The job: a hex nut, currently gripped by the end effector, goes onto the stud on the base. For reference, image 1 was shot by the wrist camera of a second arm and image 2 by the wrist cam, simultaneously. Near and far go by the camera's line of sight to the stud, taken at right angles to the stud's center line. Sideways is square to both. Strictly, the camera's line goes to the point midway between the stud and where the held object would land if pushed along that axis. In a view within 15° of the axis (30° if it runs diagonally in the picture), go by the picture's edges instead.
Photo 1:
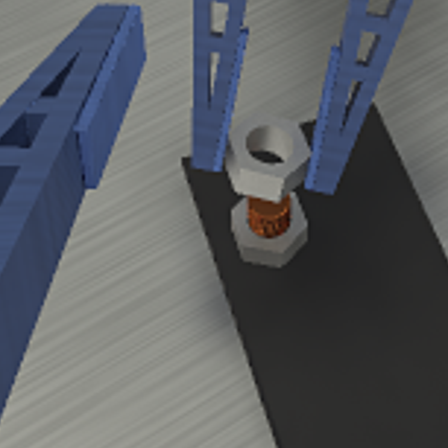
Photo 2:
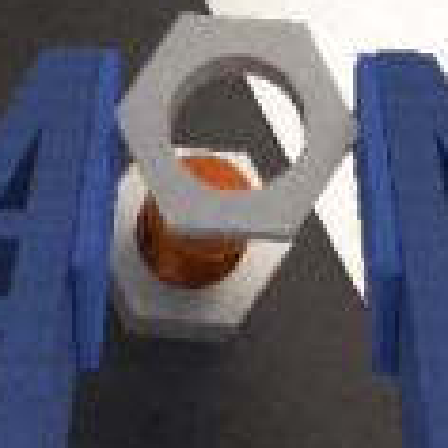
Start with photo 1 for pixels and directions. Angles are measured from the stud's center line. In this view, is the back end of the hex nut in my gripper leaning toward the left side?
No
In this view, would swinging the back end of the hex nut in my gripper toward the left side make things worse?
No
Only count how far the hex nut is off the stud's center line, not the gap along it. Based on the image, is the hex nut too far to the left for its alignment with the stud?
Yes
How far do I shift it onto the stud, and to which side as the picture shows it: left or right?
1 mm to the right
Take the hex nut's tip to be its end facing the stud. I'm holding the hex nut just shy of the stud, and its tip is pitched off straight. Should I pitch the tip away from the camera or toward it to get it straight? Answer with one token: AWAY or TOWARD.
AWAY
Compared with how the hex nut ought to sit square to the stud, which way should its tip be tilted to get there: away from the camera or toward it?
Away from the camera
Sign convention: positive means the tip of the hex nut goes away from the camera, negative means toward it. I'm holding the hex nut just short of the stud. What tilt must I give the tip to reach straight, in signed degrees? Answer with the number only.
8.3
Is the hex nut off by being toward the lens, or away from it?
Toward the lens, 1 mm.
